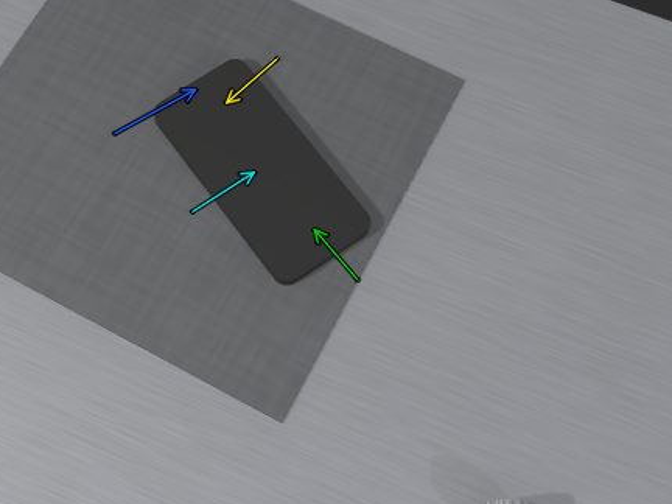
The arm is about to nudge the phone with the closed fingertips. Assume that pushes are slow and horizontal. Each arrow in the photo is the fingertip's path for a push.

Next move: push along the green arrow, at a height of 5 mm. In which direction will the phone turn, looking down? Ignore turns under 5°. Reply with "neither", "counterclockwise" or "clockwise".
neither
